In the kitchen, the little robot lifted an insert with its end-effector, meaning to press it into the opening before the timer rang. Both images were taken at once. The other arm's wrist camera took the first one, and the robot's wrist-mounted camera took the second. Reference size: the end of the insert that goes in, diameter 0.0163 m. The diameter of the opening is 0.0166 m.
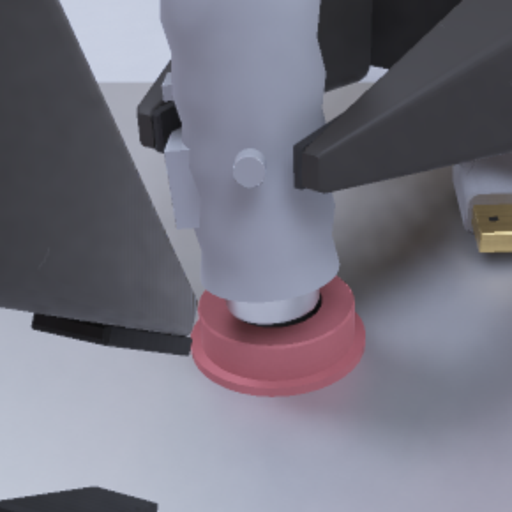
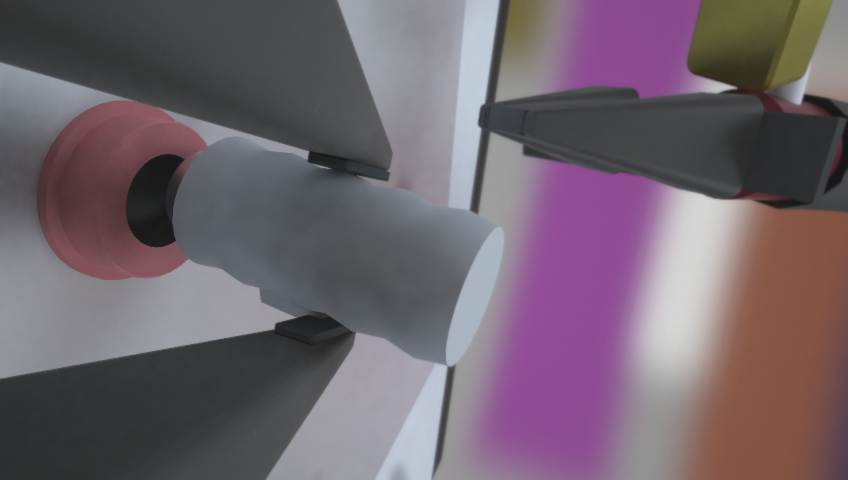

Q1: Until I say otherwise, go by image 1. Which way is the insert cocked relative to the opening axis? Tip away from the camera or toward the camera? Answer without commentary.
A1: toward
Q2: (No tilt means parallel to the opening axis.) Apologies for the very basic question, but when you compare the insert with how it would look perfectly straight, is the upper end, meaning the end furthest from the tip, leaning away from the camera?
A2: Yes
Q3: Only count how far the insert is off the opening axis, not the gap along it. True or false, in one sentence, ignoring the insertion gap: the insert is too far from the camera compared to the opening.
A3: False, it is not too far from the camera.
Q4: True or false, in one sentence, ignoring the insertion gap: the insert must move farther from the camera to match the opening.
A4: True, it must move farther from the camera.
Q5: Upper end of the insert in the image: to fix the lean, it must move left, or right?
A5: right
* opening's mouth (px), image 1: (275, 301)
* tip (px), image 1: (273, 301)
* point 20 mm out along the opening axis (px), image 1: (270, 200)
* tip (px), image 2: (200, 192)
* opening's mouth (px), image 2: (165, 201)
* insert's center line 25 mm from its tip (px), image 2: (314, 235)
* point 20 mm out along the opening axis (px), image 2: (262, 225)
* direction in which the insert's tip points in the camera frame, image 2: [-0.89, -0.32, 0.32]
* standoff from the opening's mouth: 3 mm
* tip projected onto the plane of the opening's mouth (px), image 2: (186, 189)
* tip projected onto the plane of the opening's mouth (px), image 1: (274, 317)
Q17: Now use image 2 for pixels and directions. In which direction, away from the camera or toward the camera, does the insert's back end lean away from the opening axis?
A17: toward
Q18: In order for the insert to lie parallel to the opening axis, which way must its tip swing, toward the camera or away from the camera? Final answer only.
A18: toward
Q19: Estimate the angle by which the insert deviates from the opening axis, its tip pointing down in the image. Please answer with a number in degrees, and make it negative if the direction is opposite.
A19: -6.0
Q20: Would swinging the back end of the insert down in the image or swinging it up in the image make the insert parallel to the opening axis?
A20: up
